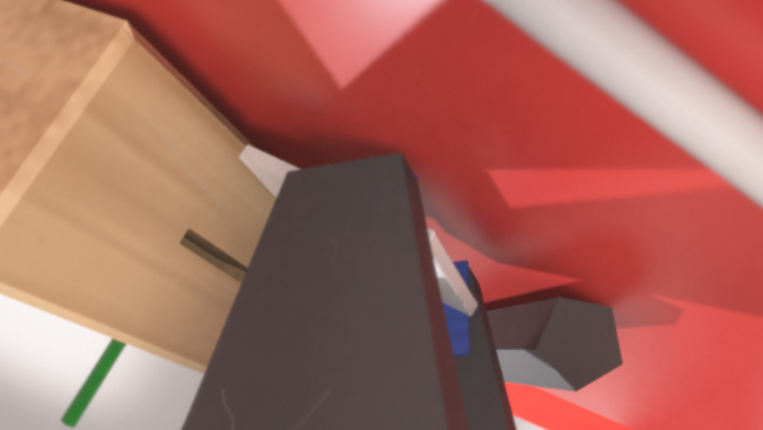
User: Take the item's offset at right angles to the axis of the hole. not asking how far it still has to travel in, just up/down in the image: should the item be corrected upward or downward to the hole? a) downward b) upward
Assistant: a
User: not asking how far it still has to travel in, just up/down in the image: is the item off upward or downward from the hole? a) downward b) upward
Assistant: b
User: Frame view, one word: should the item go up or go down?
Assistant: down
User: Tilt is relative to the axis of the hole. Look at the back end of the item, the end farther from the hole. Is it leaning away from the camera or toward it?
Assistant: Toward it
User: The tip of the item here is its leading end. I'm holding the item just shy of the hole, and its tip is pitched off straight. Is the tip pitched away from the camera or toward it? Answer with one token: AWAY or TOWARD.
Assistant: AWAY
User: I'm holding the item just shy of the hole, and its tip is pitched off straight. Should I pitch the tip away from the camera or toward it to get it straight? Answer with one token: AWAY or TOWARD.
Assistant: TOWARD
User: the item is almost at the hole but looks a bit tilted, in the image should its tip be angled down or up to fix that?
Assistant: its tip should be angled down.
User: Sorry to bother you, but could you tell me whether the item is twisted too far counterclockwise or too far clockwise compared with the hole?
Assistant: Clockwise
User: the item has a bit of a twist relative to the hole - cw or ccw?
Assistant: cw
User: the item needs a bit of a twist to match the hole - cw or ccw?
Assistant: ccw
